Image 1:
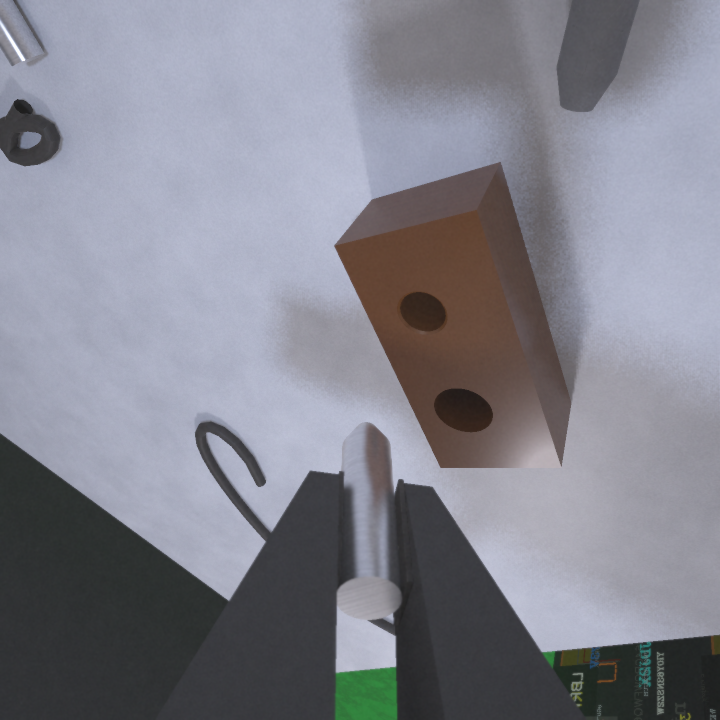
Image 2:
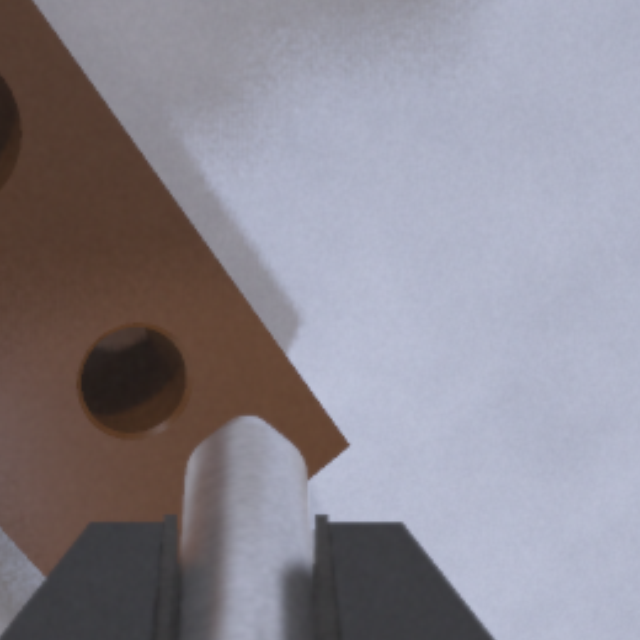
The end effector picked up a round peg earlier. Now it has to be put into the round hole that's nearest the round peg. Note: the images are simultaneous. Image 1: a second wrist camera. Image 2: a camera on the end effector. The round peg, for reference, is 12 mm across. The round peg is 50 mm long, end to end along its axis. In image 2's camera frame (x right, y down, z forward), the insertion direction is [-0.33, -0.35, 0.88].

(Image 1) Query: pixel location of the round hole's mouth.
[421, 313]

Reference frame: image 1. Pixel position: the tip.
[366, 430]

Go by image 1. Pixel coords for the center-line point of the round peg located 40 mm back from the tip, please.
[368, 555]

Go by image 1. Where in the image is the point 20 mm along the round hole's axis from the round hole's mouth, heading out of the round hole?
[401, 353]

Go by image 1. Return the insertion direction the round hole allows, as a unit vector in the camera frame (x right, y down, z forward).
[0.36, -0.62, 0.70]

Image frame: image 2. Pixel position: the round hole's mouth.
[135, 382]

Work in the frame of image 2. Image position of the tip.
[246, 438]

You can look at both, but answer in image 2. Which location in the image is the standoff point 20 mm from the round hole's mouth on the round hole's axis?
[178, 424]

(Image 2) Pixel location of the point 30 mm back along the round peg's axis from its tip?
[246, 629]

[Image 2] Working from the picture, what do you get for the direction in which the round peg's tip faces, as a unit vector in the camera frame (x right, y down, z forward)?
[0.00, -0.60, 0.80]

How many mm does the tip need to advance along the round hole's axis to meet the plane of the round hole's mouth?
45 mm

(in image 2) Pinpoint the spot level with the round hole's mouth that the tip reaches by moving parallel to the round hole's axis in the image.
[133, 339]

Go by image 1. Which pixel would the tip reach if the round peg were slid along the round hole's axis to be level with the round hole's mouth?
[417, 327]

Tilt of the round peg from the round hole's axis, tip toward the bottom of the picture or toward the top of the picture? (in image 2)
up

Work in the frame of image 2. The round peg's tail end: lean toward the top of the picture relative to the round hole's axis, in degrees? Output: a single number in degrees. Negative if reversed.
-15.1

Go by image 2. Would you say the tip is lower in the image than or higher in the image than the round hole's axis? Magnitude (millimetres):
higher, 6 mm

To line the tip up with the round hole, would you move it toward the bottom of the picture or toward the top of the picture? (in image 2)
down

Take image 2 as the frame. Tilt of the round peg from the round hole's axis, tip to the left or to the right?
right

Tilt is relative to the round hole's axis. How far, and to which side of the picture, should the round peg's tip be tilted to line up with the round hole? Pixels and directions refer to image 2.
18.3° to the left
